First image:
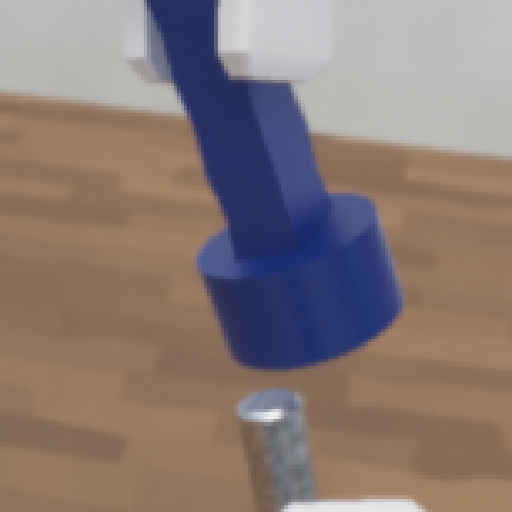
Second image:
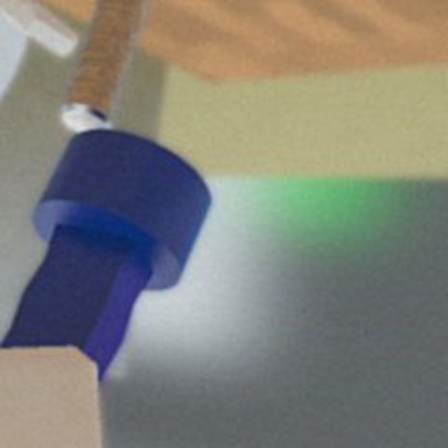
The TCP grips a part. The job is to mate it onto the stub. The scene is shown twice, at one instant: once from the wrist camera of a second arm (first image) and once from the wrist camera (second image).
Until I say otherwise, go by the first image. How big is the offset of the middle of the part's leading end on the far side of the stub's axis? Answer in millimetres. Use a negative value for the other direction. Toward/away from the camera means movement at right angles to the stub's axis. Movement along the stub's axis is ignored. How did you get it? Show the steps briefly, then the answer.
The first image: leading end at (316, 324), stub at (268, 400)
The second image: leading end at (138, 175), stub at (83, 122)
Let g be the gap along the axis, d the offset away from the first image's camera, and s the offset to the right in the first image
s ≈ 5.8 mm
In the first image it looks 6.3 mm out along the axis: 0.91 g + 0.41 d - 0.01 s = 6.3
In the second image it looks 3.8 mm out along the axis: 0.88 g - 0.38 d + 0.27 s = 3.8
Solving: g = 4.7 mm, d = 5.0 mm
Answer: 5.0
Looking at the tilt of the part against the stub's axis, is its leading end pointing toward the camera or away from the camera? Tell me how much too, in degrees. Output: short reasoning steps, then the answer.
If it were straight, the part would be seen about 68° from end-on
It's seen about 66° from end-on
Its back end leans 68 - 66 = 2° toward the camera, so its leading end points away from the camera
Answer: away, 2 degrees
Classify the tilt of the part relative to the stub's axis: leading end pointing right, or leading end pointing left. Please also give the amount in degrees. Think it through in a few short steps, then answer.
Leading end at (316, 324)
30 mm back along its center line: (218, 33)
If it were straight, that would be at (261, 19)
The difference has a component of 44.7 px left
At about 11.24 px/mm, that's 44.7 / 11.24 = 4.0 mm
Its back end leans asin(4.0 / 30) = 8° that way, so its leading end points right
Answer: right, 8 degrees
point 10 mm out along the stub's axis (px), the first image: (249, 303)
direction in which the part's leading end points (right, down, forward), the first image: [0.30, 0.87, 0.38]
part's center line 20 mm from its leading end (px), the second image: (67, 327)
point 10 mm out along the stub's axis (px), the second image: (59, 197)
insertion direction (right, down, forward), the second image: [0.31, -0.85, 0.43]
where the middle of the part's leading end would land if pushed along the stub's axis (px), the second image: (148, 140)
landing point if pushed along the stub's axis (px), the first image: (324, 368)
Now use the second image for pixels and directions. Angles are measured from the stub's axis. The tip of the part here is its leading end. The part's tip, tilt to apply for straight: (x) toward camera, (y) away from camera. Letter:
x
